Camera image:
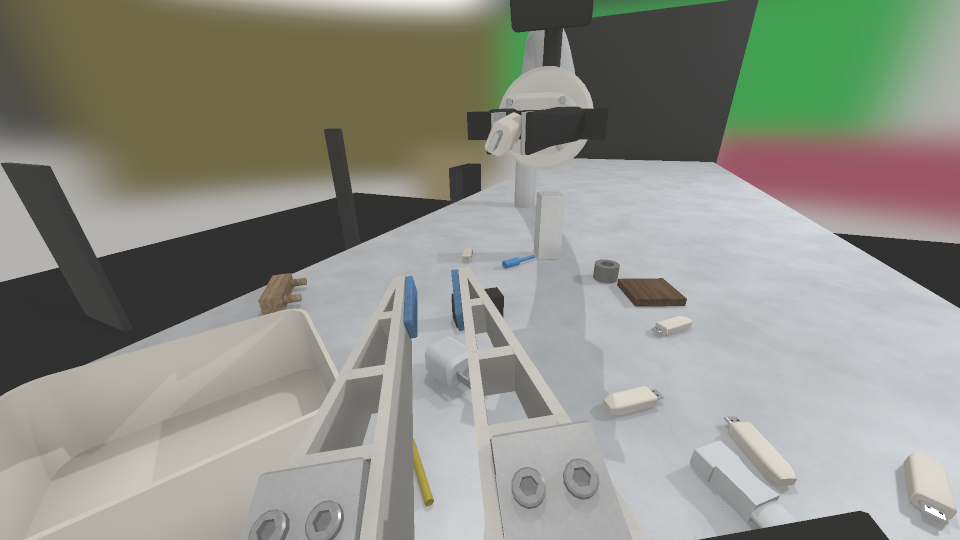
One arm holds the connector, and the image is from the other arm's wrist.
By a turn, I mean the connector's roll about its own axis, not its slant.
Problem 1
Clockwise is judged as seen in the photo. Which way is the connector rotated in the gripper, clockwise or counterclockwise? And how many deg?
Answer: Clockwise, 26.5 degrees
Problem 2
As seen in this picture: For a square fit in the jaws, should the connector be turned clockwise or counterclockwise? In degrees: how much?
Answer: Counterclockwise, 26.5 degrees
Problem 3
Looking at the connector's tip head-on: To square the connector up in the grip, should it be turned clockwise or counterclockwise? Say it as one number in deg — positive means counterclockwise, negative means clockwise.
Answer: 26.5
